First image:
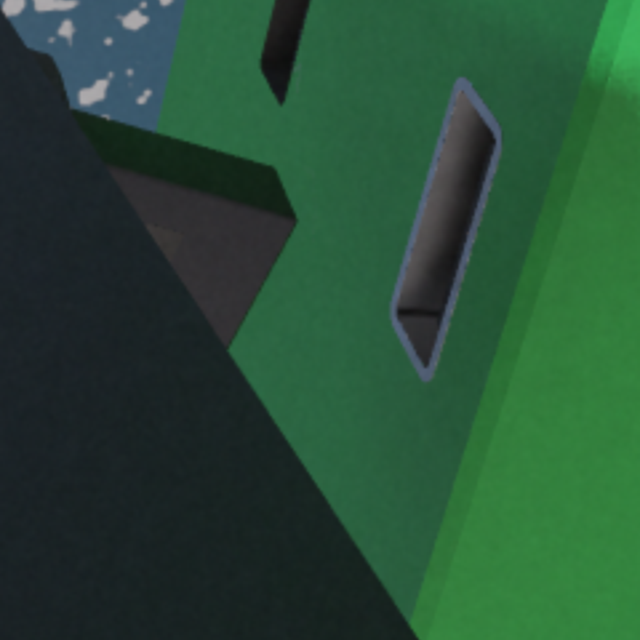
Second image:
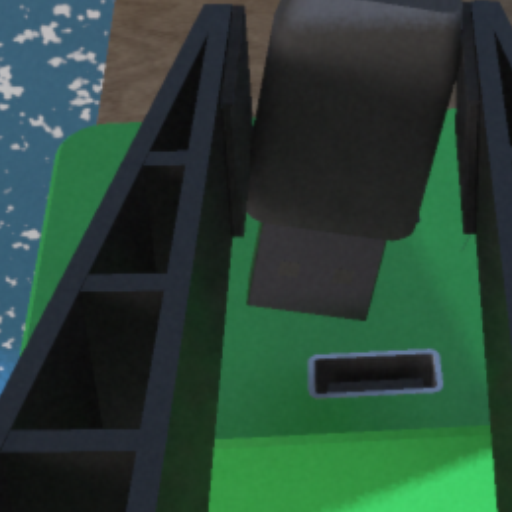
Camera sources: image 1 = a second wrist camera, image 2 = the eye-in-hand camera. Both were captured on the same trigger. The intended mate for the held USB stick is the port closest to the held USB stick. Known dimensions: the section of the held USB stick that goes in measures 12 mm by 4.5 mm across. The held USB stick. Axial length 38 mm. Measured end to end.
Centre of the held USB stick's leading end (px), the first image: x=236, y=291
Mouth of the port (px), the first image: x=444, y=229
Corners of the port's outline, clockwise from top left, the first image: x=461, y=86, x=498, y=139, x=427, y=372, x=395, y=312
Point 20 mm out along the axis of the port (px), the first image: x=9, y=189
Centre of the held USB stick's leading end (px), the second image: x=306, y=299
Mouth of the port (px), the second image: x=374, y=373
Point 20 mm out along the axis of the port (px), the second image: x=372, y=223
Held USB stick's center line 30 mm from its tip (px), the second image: x=363, y=55
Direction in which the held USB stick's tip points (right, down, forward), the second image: [-0.20, 0.81, 0.56]
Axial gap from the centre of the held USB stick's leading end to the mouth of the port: 7.3 mm
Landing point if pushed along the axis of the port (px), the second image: x=309, y=351
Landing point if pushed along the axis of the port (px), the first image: x=385, y=305
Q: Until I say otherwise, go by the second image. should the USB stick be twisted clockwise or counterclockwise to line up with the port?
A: counterclockwise
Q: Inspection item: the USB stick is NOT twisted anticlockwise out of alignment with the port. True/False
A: True
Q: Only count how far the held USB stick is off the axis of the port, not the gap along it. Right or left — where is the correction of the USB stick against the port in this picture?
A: Right
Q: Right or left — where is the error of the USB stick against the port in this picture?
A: Left
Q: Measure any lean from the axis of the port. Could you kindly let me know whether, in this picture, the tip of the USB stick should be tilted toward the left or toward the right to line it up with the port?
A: The tip should be tilted toward the right.
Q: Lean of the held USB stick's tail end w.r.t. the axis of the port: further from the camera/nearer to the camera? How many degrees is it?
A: 0°
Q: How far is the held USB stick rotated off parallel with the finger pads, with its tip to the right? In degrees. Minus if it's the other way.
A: -12
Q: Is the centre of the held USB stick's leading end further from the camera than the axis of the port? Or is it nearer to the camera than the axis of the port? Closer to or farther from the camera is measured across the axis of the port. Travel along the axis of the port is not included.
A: Further
